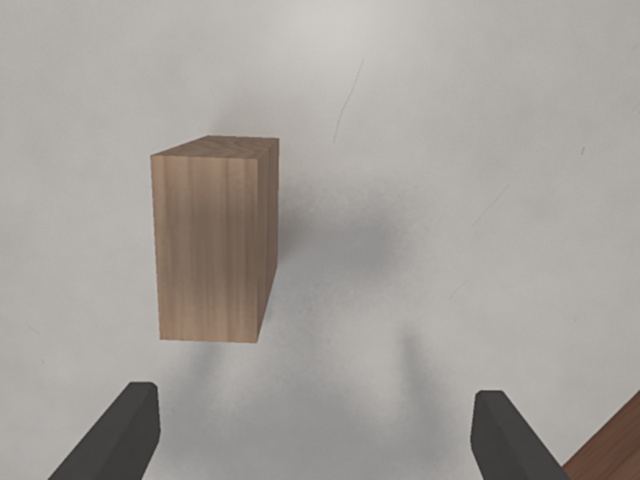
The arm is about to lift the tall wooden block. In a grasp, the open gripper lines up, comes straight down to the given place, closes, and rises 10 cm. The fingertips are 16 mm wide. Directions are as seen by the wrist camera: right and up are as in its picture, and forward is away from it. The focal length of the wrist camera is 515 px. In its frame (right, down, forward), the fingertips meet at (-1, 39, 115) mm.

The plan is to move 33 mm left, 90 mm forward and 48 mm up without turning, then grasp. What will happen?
It's held firmly, and lifts cleanly.

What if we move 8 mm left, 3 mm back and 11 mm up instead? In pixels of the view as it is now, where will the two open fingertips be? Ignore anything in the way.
(116, 363) and (438, 371)

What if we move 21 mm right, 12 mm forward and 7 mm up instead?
(259, 363) and (543, 370)

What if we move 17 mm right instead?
(235, 409) and (548, 417)
